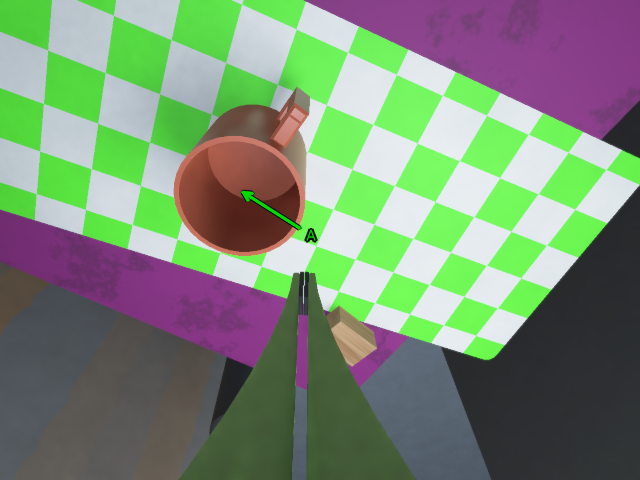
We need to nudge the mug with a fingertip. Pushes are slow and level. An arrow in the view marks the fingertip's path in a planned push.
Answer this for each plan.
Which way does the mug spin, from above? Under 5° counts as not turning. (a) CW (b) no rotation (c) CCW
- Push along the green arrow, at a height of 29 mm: a
